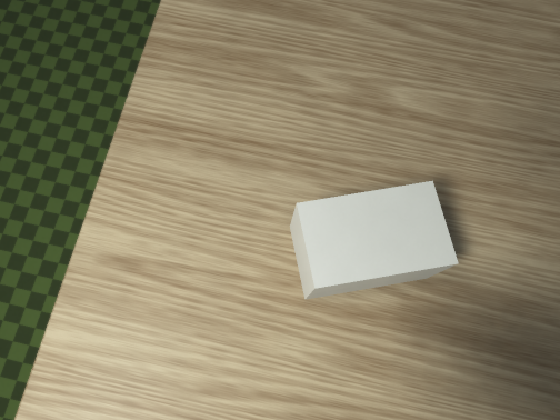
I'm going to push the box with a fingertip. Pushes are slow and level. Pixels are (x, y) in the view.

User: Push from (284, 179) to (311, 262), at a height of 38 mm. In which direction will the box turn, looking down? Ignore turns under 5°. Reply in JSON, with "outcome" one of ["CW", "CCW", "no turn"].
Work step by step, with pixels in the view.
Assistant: In the view, it goes mostly down.
The center of mass is at (365, 243). Projected to the push's height, it's at (370, 238).
The push's line passes left of the center of mass.
Pushing down, left of the center of mass, turns it counterclockwise.
Answer: {"outcome": "CCW"}
